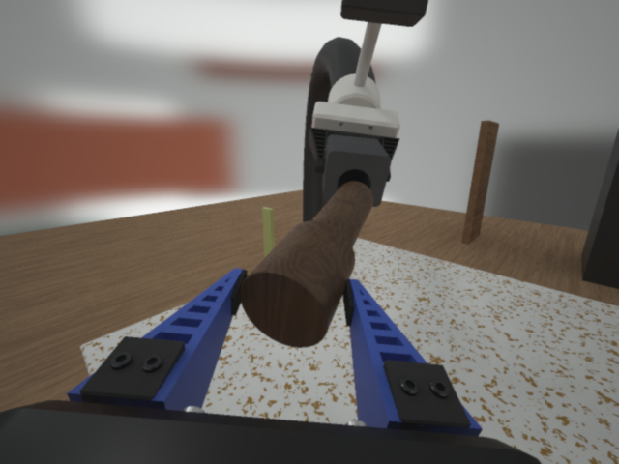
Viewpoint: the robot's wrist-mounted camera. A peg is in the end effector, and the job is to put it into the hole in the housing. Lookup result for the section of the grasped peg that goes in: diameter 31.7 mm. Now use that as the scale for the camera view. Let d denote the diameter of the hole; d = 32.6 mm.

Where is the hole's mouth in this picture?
(353, 185)

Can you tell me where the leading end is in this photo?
(355, 198)

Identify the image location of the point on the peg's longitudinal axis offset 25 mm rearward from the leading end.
(347, 210)

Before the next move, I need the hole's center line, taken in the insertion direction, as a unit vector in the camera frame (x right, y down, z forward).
[0.04, -0.51, 0.86]

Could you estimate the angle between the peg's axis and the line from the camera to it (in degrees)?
25

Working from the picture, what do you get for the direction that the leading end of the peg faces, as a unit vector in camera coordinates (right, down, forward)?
[0.37, -0.44, 0.82]

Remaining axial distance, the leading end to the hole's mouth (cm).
3.11 cm

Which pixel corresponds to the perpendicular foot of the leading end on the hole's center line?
(357, 199)

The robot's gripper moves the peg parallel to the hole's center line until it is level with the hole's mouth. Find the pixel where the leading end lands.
(351, 184)

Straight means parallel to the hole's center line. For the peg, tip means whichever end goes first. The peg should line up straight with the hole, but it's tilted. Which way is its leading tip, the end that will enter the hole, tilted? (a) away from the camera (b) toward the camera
a

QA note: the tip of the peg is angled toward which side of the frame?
Right

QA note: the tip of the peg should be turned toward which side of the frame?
Left

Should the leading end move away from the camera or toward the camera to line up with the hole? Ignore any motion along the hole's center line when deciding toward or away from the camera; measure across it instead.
Away

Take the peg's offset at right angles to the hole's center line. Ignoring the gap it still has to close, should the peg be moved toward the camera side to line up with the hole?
No

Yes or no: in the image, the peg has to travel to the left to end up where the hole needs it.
No

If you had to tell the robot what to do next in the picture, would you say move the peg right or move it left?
I'd say move it right.
